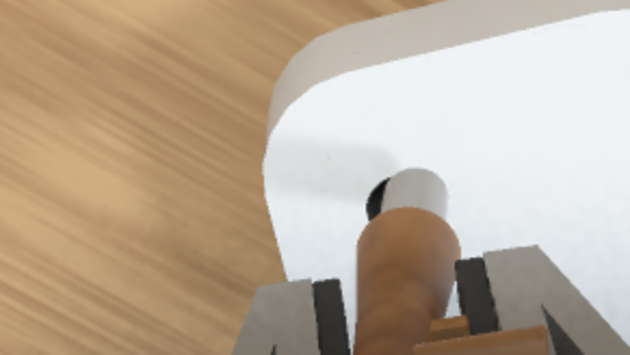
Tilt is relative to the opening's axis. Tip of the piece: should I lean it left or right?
Left.

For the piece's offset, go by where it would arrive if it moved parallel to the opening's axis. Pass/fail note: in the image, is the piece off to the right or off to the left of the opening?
Off to the right

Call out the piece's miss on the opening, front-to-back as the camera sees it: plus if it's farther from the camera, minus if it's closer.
-3 mm

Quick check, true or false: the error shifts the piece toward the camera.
True
